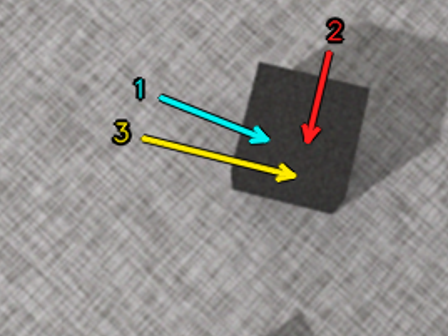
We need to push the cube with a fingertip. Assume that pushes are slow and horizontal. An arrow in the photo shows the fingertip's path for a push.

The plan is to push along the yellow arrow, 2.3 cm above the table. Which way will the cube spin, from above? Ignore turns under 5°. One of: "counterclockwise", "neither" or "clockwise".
counterclockwise
